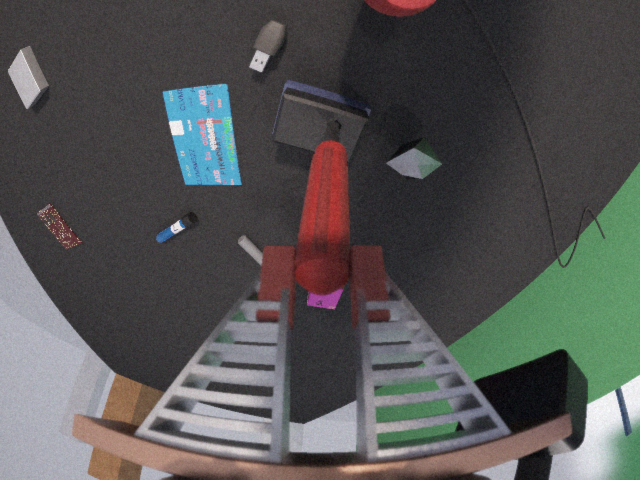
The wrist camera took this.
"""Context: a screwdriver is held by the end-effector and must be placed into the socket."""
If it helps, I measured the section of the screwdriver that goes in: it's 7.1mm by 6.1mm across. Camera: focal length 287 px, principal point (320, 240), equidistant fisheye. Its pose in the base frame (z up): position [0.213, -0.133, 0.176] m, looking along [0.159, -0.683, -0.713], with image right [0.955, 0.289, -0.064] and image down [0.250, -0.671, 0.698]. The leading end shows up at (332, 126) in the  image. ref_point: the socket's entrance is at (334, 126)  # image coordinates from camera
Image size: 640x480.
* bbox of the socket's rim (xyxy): [327, 120, 341, 132]
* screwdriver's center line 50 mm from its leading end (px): (329, 174)
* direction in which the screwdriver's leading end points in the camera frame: [0.06, -0.70, 0.71]
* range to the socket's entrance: 16.2 cm
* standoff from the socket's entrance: 6.7 mm
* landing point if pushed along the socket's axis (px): (333, 121)
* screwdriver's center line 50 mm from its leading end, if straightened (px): (329, 174)

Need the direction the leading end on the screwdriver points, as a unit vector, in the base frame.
[0.00, 0.00, -1.00]

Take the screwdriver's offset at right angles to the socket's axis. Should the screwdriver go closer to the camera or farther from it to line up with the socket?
Farther

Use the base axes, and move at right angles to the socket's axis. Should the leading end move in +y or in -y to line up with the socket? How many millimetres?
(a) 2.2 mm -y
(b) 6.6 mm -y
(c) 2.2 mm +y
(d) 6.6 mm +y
a

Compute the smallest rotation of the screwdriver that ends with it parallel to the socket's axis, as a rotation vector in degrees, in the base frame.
[0, 0, 0]

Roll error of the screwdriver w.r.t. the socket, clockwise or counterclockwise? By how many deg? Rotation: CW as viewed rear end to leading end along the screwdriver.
counterclockwise, 17°

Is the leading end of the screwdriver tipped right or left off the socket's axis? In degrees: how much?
0°
